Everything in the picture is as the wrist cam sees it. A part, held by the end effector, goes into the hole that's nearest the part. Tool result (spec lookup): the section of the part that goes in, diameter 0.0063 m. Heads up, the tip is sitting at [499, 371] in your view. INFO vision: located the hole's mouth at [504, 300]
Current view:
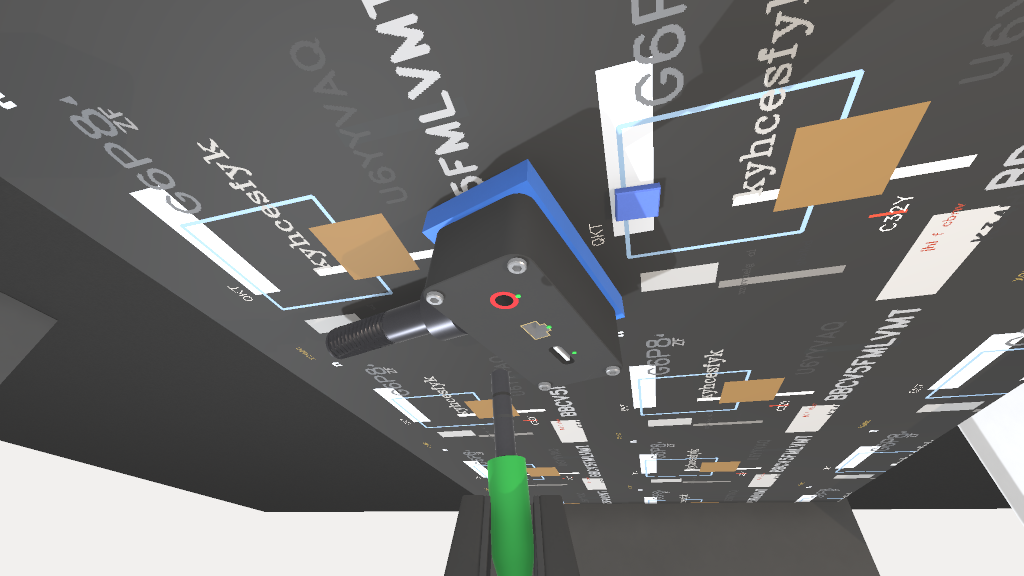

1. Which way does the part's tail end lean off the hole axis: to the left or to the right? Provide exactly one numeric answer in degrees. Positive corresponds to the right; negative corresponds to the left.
8

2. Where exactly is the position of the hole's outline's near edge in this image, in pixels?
[504, 295]

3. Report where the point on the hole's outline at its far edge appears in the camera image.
[503, 306]

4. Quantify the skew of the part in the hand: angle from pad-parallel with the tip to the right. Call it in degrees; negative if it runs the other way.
-5

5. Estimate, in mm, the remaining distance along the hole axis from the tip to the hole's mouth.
27.9 mm

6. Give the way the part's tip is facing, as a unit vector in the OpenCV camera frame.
[-0.09, -0.78, 0.62]

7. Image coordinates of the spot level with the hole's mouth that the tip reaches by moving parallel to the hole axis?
[504, 306]

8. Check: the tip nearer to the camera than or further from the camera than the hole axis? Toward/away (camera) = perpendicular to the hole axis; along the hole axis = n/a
further

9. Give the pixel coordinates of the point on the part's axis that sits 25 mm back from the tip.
[505, 444]
